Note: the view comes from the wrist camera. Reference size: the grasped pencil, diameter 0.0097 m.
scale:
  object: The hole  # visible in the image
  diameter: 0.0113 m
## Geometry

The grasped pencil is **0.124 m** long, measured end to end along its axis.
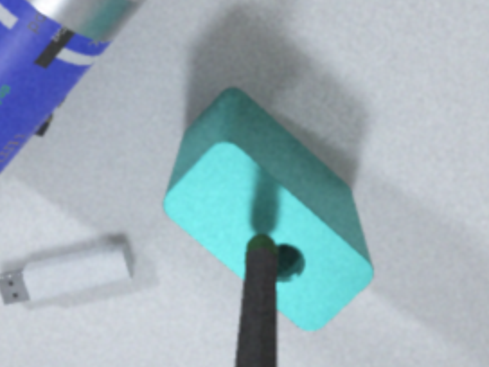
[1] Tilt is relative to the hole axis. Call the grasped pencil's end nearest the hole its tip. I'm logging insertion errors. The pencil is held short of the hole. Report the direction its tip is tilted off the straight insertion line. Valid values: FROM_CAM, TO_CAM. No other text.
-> FROM_CAM

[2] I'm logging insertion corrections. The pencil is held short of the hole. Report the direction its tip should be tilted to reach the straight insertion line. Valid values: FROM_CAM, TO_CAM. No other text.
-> TO_CAM

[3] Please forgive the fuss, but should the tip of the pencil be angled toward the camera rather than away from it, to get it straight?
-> Yes

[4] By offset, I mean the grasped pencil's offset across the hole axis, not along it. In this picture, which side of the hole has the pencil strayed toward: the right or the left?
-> It has strayed toward the left.

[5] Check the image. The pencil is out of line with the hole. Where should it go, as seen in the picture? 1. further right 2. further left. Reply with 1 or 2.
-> 1

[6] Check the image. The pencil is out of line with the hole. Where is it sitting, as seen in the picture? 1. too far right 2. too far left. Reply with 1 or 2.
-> 2

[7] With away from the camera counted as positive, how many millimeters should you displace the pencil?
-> 8.9 mm

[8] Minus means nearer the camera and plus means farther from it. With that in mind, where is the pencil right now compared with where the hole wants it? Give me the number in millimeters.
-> -8.9 mm
